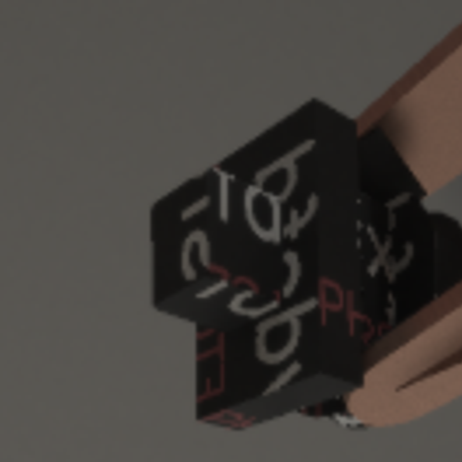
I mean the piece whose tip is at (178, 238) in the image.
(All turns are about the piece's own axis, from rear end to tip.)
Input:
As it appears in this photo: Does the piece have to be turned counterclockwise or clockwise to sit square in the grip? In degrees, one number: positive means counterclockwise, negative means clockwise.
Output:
23

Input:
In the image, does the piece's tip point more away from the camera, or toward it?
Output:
toward
